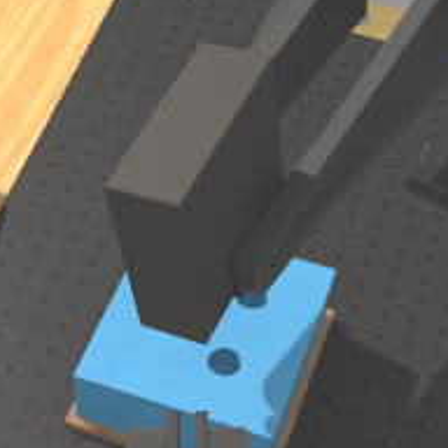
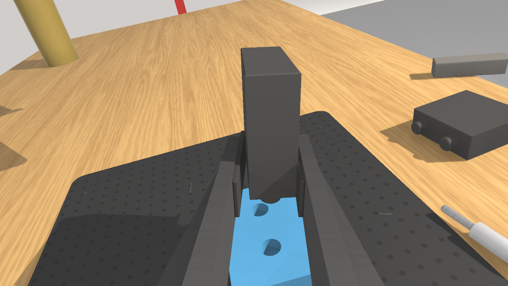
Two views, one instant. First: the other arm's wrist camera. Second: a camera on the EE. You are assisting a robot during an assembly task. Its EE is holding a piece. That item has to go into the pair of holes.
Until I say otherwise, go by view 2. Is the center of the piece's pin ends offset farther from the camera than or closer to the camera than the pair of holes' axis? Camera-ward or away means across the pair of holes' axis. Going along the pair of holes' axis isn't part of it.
farther
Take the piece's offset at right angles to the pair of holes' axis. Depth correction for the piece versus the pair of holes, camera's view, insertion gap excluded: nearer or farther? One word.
nearer
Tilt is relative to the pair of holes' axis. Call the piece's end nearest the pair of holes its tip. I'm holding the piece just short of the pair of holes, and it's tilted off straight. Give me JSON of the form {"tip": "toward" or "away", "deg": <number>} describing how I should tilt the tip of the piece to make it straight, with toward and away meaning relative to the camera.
{"tip": "away", "deg": 4.4}
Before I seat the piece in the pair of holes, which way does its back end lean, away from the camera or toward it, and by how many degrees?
Away from the camera, by 4.4 degrees.
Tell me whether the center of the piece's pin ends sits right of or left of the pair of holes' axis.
right
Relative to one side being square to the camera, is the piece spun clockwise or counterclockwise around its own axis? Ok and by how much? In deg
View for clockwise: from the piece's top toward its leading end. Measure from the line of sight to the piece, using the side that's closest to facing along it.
5.5° counterclockwise
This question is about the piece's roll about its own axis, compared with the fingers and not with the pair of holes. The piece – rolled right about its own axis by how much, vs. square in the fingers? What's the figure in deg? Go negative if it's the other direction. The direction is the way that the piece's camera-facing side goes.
+5.8
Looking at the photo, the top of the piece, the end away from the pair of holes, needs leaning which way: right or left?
left
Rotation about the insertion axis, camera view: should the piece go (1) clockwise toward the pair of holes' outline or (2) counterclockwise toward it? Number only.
2
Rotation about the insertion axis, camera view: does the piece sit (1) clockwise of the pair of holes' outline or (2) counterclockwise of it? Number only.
1
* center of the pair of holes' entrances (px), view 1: (238, 328)
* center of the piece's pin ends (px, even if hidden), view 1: (217, 285)
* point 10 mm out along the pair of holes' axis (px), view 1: (241, 305)
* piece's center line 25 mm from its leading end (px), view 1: (207, 219)
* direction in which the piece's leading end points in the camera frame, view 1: [0.16, 0.51, 0.85]
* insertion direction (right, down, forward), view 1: [-0.01, 0.52, 0.86]
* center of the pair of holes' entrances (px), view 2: (264, 227)
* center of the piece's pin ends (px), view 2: (267, 181)
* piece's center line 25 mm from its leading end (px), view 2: (266, 132)
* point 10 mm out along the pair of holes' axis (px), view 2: (261, 212)
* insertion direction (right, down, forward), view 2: [0.18, 0.83, 0.52]
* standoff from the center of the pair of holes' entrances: 21.9 mm
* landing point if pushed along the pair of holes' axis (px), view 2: (273, 215)
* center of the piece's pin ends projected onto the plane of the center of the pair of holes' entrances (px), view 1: (212, 336)
